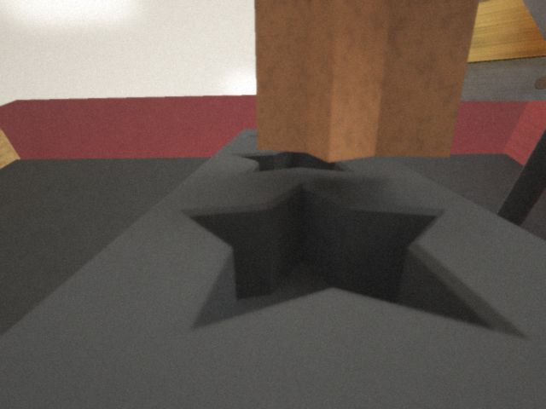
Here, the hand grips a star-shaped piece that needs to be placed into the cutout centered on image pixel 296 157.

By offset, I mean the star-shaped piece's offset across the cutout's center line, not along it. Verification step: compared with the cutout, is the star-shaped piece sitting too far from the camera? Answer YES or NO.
NO

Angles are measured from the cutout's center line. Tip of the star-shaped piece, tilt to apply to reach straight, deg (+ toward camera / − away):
-4°

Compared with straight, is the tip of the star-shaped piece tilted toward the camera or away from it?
The tip is tilted 4° toward the camera.

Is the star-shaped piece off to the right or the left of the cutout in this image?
The right

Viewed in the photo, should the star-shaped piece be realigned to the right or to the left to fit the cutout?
Left

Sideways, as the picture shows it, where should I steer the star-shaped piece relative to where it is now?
Further left
